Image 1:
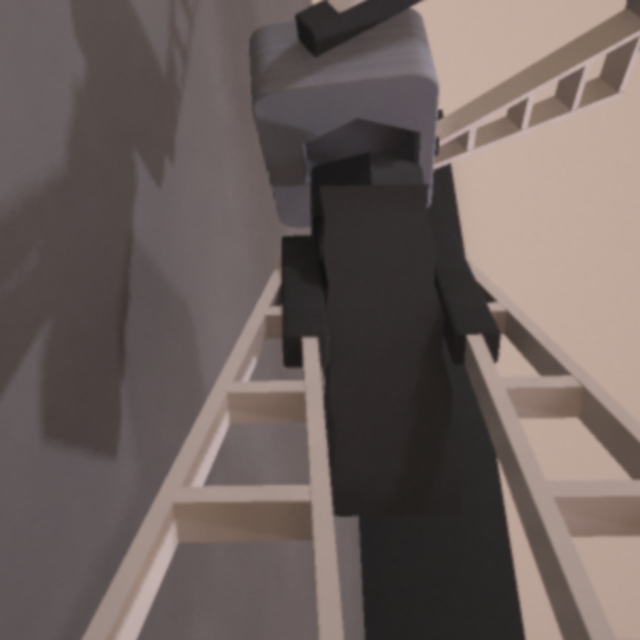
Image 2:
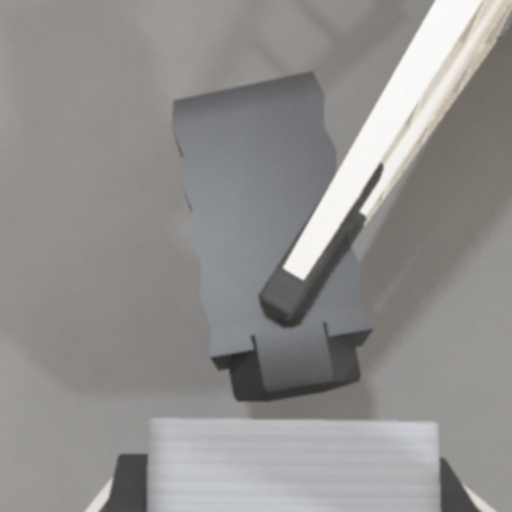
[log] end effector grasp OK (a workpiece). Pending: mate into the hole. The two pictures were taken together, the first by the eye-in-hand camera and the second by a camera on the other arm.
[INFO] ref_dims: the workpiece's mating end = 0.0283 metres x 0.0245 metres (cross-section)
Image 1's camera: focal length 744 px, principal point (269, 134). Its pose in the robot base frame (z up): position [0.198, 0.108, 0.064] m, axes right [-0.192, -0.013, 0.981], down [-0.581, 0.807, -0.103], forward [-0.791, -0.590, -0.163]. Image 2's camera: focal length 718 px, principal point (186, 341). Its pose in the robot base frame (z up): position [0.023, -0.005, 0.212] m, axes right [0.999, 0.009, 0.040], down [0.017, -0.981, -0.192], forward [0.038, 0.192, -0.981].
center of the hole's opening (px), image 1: (360, 159)
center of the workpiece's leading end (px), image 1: (363, 177)
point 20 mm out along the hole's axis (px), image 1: (371, 233)
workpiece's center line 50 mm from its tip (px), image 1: (381, 408)
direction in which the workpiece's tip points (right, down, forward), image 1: [-0.01, -0.89, 0.45]
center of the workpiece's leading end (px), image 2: (297, 391)
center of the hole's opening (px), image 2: (288, 421)
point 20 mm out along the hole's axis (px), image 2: (287, 331)
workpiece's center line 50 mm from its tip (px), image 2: (258, 181)
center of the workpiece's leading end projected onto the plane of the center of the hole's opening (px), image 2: (298, 421)
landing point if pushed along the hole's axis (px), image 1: (360, 154)
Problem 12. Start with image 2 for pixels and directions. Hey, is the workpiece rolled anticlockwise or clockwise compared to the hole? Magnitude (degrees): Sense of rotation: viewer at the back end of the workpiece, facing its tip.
clockwise, 6°
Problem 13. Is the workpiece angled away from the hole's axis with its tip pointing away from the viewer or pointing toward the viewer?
toward
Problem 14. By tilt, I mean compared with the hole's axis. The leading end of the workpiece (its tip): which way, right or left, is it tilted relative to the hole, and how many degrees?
Right, 10°
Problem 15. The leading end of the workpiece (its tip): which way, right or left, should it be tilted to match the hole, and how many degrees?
Left, 10°
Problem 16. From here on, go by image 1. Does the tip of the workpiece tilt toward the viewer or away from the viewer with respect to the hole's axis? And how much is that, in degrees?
toward, 9°
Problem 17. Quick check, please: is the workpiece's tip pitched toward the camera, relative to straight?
Yes
